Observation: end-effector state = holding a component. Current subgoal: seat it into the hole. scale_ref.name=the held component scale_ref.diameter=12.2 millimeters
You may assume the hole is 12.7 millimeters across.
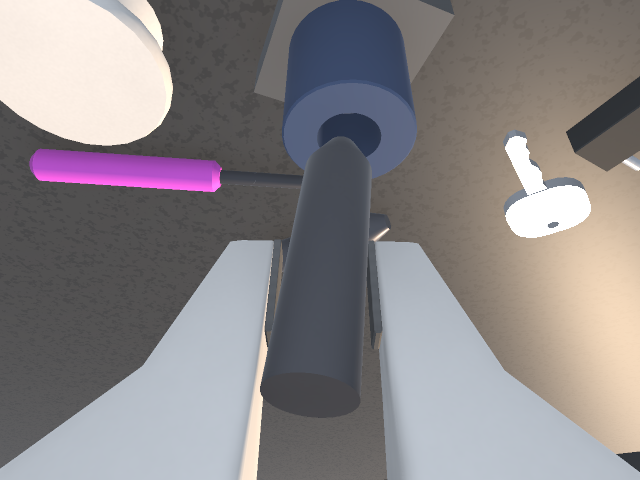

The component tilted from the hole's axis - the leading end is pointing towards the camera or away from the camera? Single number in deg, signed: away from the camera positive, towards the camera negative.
8

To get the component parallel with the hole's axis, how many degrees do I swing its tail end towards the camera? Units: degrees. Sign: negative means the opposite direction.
-8

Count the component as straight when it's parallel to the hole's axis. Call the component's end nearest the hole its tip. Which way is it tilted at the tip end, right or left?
right

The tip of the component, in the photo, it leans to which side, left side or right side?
right

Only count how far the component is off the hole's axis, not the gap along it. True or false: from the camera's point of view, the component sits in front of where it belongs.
True

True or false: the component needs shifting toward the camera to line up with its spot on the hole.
False

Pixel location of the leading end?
(341, 148)

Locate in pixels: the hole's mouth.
(349, 138)

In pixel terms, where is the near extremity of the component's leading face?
(341, 136)

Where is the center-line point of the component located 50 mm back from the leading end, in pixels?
(309, 396)

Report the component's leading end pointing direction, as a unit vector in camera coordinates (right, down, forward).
[0.11, -0.73, 0.68]

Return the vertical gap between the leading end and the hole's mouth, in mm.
3.7 mm

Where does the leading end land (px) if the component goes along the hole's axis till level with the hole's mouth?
(341, 135)
